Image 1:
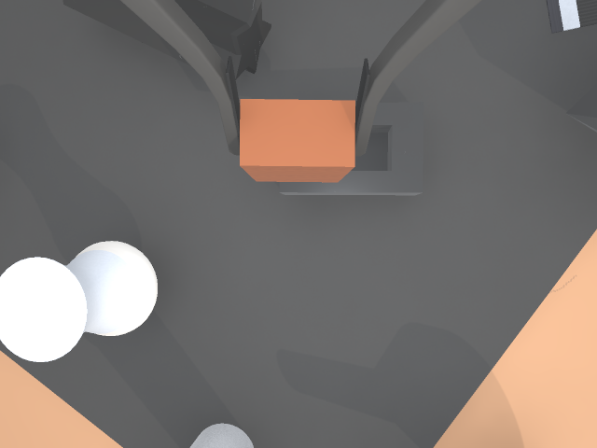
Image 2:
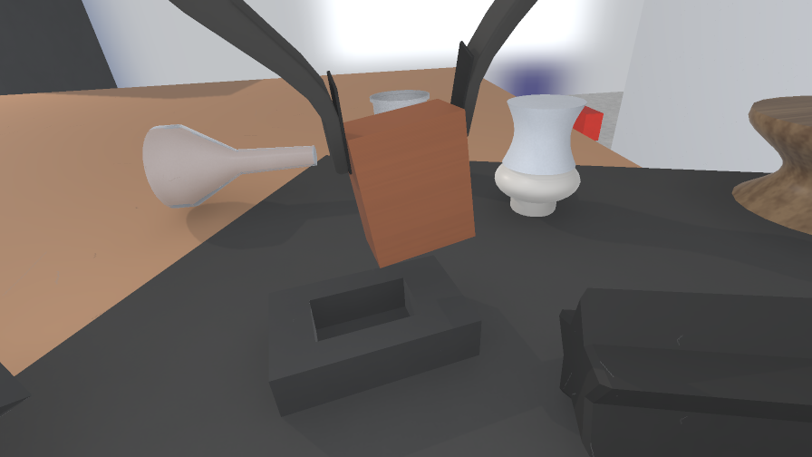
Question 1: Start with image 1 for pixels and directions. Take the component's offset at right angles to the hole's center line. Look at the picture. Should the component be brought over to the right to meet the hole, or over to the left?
right
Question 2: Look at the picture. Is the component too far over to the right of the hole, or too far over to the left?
left
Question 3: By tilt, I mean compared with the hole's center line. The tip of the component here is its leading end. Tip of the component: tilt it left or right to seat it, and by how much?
Right by 7°
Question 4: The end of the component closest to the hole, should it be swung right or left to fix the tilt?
It should be swung right.
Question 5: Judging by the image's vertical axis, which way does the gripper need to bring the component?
Up
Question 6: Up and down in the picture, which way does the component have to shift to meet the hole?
Up
